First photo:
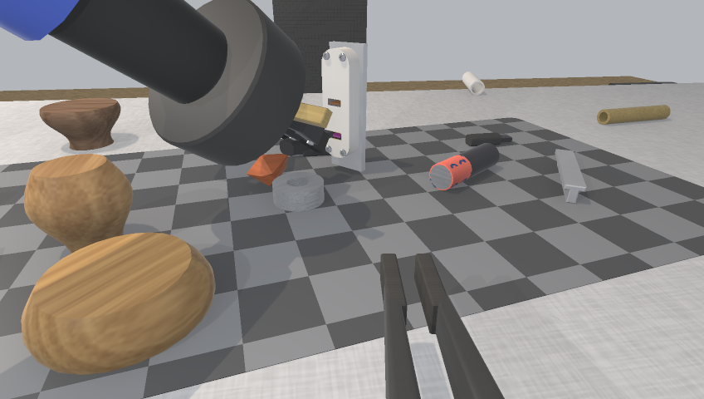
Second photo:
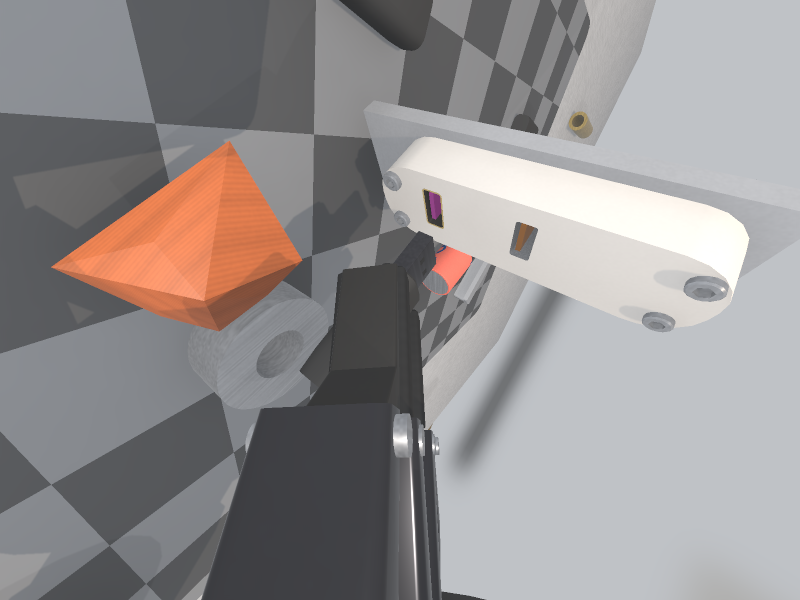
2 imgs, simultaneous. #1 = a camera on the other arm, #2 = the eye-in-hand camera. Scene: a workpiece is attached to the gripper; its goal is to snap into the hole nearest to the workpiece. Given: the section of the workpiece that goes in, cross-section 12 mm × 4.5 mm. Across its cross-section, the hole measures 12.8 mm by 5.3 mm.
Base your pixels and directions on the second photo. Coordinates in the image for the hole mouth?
(433, 209)
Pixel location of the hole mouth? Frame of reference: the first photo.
(334, 135)
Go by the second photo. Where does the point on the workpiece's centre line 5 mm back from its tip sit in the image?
(417, 261)
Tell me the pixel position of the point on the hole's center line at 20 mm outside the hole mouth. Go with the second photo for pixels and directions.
(393, 261)
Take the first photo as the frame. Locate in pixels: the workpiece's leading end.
(327, 132)
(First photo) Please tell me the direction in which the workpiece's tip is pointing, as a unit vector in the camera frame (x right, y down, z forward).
[0.59, -0.37, 0.72]
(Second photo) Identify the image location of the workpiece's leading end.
(428, 247)
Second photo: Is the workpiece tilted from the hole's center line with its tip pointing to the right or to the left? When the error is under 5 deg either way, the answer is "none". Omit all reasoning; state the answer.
none
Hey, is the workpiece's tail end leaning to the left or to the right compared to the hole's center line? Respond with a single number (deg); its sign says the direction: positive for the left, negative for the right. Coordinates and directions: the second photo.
0
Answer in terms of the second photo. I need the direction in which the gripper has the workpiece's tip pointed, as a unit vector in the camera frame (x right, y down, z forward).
[0.57, -0.77, 0.28]
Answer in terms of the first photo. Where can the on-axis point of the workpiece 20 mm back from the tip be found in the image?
(309, 139)
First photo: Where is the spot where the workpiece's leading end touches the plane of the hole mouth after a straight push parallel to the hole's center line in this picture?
(336, 129)
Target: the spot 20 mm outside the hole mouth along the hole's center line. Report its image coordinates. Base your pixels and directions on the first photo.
(318, 141)
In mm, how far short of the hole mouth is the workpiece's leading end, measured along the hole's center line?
11.2 mm
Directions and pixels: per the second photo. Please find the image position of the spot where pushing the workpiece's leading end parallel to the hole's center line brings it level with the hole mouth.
(449, 219)
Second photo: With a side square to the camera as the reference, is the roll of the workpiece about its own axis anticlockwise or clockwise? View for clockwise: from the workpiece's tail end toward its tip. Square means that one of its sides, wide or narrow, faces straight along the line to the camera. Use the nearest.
anticlockwise
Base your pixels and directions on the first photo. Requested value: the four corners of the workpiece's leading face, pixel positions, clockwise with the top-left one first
(320, 128), (333, 131), (333, 137), (321, 133)
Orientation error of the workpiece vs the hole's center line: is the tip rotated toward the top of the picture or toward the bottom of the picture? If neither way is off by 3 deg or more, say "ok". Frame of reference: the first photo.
ok
